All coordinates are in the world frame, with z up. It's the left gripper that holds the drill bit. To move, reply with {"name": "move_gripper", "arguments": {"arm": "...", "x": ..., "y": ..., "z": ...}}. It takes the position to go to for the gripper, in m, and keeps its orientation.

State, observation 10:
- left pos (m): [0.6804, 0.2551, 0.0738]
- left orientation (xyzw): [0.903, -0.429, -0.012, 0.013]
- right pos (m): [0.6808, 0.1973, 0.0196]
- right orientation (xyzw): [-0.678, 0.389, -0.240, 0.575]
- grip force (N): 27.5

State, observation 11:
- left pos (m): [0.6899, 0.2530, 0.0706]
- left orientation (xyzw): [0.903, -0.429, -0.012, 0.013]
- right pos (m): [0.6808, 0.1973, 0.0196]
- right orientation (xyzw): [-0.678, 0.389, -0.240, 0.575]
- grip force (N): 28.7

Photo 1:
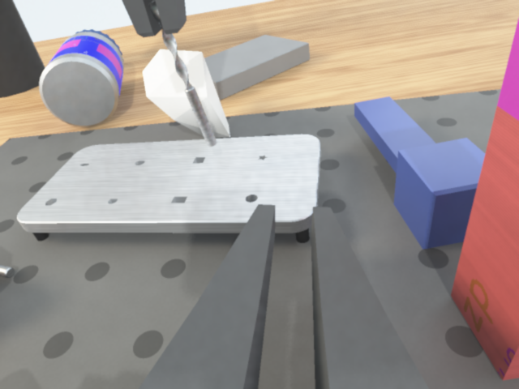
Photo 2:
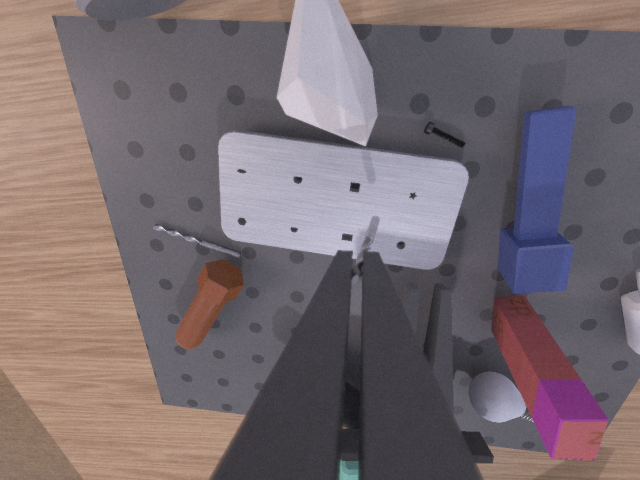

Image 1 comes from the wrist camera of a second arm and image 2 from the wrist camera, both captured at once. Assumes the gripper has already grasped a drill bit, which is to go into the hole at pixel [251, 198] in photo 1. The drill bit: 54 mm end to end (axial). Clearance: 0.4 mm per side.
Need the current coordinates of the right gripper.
[0.6808, 0.1973, 0.0196]
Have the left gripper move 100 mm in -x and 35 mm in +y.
{"name": "move_gripper", "arguments": {"arm": "left", "x": 0.5899, "y": 0.2880, "z": 0.0706}}
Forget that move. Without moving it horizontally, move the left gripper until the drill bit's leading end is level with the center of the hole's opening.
{"name": "move_gripper", "arguments": {"arm": "left", "x": 0.6899, "y": 0.2530, "z": 0.0575}}
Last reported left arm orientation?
[0.903, -0.429, -0.012, 0.013]
